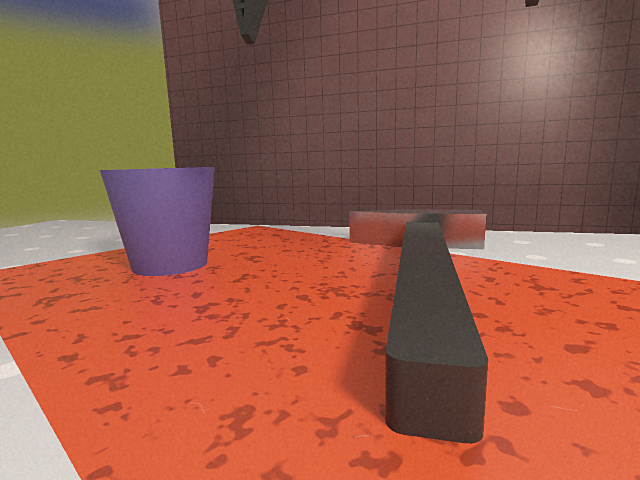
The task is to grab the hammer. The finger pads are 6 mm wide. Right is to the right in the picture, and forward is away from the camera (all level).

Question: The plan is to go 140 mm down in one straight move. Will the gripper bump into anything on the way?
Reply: Yes.
